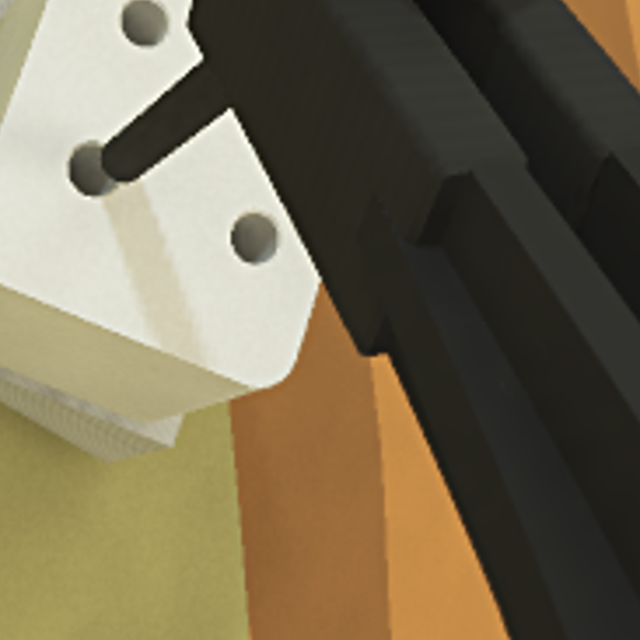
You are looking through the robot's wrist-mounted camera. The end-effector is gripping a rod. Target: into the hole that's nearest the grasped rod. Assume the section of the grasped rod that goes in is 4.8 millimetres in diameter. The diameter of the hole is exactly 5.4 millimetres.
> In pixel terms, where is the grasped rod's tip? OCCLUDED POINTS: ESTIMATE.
(121, 161)

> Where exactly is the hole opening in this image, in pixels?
(94, 169)

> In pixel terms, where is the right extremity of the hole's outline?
(119, 168)

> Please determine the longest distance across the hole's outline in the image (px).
53 px

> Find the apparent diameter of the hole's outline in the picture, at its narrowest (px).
50 px

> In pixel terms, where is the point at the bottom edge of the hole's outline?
(97, 196)

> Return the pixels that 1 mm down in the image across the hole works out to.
9.8

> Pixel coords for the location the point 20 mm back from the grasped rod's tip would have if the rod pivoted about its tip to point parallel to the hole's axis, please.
(196, 100)

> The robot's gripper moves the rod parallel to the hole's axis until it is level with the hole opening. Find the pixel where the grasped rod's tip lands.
(113, 167)

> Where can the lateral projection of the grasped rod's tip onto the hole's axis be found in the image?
(102, 163)

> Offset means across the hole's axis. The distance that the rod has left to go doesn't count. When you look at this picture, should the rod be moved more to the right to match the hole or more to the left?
left

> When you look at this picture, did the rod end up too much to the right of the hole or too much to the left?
right

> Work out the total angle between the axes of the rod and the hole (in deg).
0 degrees
